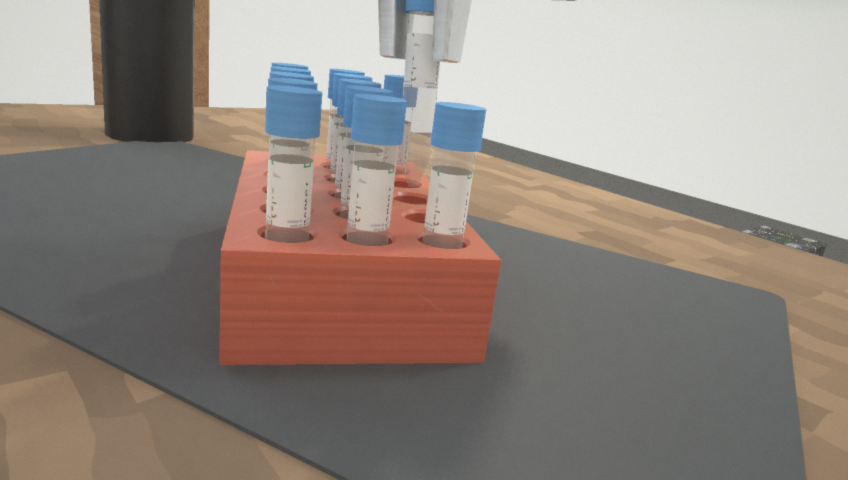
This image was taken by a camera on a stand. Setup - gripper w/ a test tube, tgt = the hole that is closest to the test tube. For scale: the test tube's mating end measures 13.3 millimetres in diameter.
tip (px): [412, 186]
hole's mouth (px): [412, 198]
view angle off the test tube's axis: 80°

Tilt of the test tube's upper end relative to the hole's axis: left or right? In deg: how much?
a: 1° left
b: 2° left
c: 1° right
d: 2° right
b
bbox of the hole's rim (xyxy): [393, 192, 432, 203]
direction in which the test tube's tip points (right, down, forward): [-0.08, 0.97, 0.25]
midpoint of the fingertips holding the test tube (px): [419, 60]

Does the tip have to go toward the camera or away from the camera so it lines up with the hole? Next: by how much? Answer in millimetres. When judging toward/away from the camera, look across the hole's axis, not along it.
0.9 mm away
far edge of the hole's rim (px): [413, 193]
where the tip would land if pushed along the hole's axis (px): [411, 198]

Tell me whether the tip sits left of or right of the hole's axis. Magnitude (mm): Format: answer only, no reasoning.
0.5 mm left
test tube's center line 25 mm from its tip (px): [417, 124]
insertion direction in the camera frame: [-0.12, 0.94, 0.32]
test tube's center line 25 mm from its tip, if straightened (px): [420, 124]

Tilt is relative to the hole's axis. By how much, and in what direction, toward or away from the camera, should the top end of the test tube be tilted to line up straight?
4° toward the camera

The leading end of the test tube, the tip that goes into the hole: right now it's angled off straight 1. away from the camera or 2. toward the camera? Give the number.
2
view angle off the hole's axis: 75°
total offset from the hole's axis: 1.1 mm
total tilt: 5°
